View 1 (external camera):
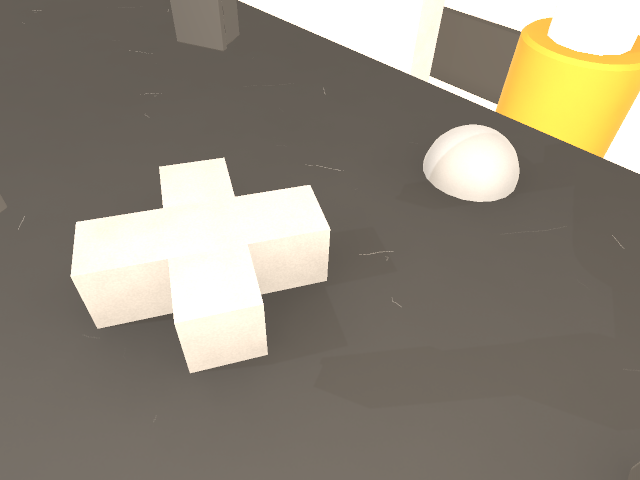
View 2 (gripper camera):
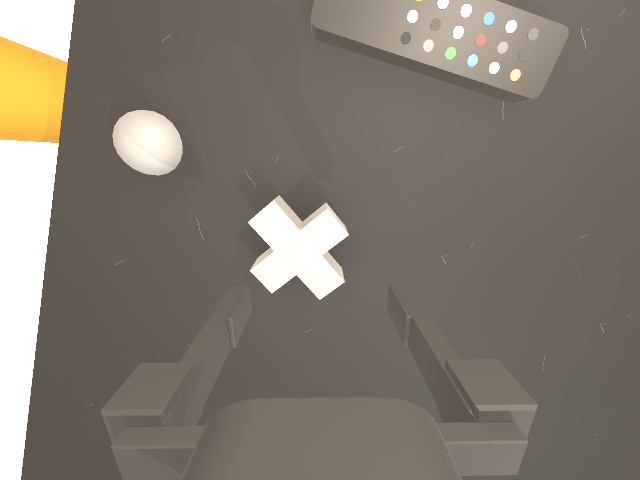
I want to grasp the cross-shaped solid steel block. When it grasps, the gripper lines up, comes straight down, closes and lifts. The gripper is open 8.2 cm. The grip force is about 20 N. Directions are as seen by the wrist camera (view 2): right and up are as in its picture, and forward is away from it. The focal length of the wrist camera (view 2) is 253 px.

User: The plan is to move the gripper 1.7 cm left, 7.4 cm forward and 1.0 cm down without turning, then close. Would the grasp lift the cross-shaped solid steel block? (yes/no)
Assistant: no

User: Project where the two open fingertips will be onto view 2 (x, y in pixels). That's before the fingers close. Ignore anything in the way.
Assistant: (254, 290) and (346, 289)

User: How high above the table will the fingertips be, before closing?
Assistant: 1.4 cm

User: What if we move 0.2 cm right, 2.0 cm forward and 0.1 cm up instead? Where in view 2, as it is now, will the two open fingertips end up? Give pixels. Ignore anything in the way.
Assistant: (262, 289) and (383, 288)

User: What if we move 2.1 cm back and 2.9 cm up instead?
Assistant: (239, 251) and (398, 249)

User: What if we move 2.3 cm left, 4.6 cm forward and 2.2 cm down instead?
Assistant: (237, 312) and (342, 311)

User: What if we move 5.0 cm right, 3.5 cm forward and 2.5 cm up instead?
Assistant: (331, 253) and (442, 251)

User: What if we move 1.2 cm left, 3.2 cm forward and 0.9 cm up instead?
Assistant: (246, 275) and (359, 274)

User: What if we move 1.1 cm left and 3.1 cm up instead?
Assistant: (232, 245) and (369, 244)

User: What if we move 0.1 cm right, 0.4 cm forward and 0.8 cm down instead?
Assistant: (254, 309) and (388, 308)
